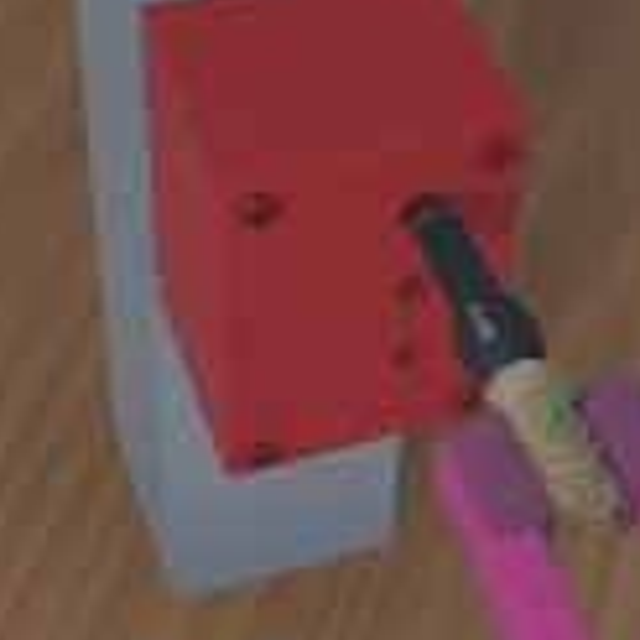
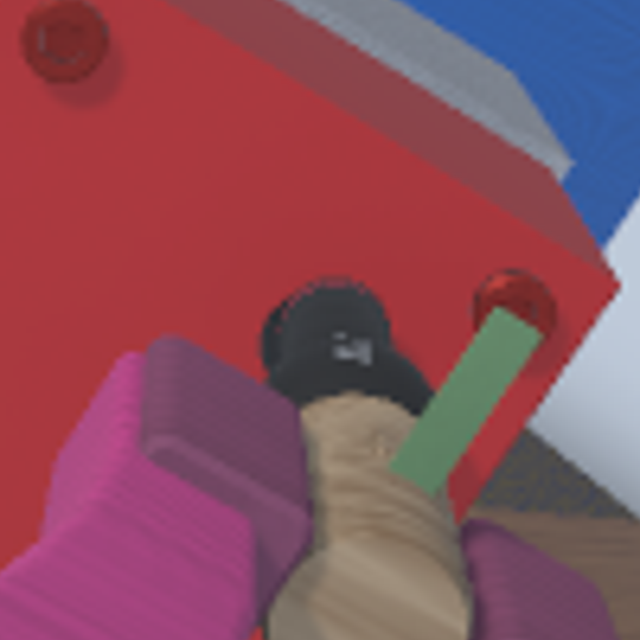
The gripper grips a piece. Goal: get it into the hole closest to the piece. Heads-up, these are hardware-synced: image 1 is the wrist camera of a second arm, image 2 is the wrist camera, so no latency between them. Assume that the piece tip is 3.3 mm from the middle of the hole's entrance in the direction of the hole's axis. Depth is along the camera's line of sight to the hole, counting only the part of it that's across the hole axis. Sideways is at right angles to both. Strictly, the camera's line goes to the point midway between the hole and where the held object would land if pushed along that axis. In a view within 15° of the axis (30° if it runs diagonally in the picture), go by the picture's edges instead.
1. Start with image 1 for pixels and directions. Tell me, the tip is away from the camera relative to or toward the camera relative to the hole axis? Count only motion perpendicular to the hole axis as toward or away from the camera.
toward
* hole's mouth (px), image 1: (424,212)
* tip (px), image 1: (432,216)
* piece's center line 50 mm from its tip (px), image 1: (572,481)
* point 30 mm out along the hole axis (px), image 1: (504,360)
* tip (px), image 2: (334,329)
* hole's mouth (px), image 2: (316,345)
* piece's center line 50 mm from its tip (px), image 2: (364,597)
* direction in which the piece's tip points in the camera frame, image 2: [0.00, -0.37, 0.93]
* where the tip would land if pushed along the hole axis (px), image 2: (332,316)
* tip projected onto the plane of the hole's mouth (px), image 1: (424,201)
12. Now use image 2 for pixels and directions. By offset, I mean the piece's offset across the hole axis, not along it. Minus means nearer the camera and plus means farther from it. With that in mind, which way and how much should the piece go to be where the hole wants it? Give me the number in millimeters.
+1.9 mm
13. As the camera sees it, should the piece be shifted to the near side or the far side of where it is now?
the far side
